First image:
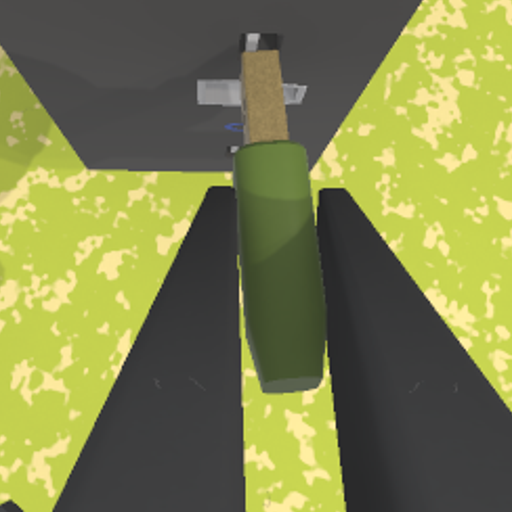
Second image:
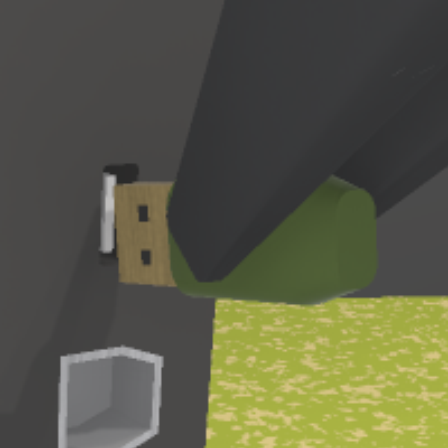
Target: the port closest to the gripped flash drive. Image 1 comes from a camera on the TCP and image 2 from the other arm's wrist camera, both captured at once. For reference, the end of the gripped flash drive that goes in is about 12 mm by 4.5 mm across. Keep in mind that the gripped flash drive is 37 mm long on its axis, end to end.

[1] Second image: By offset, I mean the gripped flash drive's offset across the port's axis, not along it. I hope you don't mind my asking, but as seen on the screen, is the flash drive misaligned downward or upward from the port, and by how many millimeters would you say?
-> Downward, 1.6 mm
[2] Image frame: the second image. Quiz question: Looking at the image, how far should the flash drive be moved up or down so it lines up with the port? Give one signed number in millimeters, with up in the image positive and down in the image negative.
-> +1.6 mm
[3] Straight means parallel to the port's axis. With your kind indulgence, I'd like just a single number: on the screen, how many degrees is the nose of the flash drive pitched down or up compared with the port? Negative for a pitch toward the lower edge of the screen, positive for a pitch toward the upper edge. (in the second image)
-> -12°
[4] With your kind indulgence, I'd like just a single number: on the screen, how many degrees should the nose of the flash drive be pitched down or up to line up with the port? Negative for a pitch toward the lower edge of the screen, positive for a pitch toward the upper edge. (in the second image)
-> +12°
